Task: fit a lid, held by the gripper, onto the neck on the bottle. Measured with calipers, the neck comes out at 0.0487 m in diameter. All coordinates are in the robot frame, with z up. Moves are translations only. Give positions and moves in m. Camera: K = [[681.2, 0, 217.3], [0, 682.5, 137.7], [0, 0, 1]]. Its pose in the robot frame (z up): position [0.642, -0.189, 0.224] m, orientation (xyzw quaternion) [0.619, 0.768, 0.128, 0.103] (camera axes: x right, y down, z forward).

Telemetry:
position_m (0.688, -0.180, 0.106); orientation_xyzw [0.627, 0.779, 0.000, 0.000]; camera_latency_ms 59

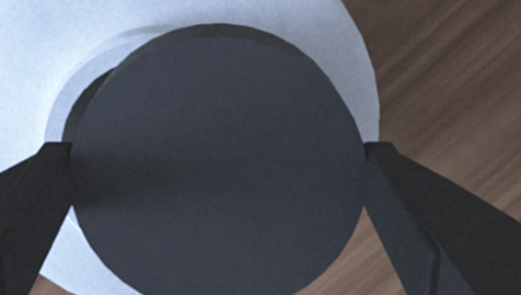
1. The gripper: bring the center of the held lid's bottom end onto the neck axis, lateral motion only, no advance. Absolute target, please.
(0.690, -0.191, 0.106)

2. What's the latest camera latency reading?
59 ms
